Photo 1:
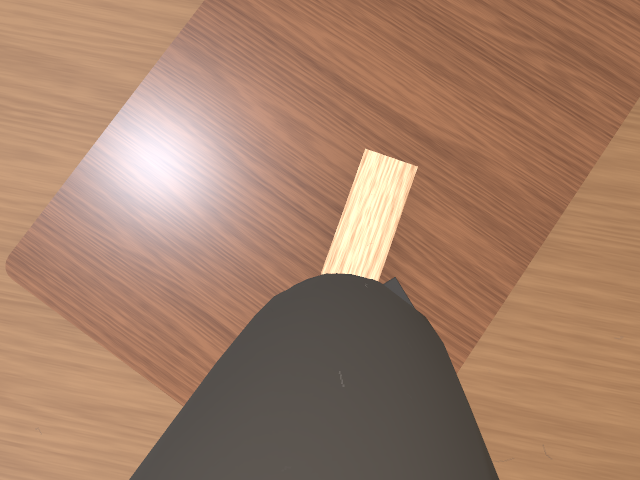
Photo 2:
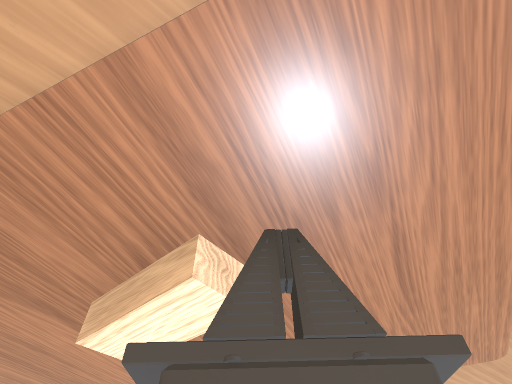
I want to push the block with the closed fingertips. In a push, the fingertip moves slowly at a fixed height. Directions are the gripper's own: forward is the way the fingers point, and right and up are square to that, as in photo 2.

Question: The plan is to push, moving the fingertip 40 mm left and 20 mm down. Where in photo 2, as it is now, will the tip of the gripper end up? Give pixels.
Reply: [189, 267]

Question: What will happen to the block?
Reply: It slides, and turns counterclockwise by about 15° (seen from above).

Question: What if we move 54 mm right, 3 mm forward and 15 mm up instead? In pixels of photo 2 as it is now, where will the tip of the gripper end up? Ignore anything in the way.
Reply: [422, 199]
